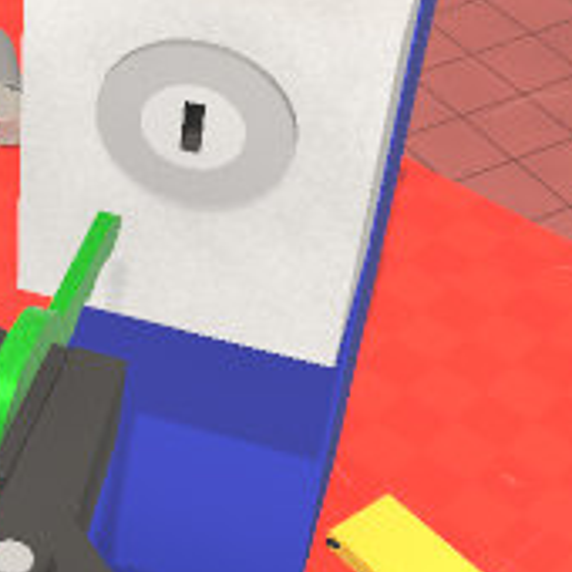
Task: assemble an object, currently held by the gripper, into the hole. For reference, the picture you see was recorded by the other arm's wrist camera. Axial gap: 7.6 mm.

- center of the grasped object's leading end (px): [112, 220]
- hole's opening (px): [192, 127]
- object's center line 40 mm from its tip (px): [6, 427]
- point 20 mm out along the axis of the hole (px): [152, 223]
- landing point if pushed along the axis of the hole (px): [128, 185]

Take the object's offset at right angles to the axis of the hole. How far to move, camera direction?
14.0 mm toward the camera.

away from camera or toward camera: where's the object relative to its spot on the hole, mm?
away from camera, 14.0 mm

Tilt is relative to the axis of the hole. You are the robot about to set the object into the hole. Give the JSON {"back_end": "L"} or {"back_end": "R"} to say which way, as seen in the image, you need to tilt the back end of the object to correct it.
{"back_end": "R"}

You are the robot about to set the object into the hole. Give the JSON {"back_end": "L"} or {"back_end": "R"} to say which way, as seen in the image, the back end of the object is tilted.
{"back_end": "L"}

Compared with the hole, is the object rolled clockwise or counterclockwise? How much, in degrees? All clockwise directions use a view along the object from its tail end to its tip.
clockwise, 0.8°

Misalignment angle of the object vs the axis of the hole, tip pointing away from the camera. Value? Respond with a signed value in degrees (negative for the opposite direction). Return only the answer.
-0.5
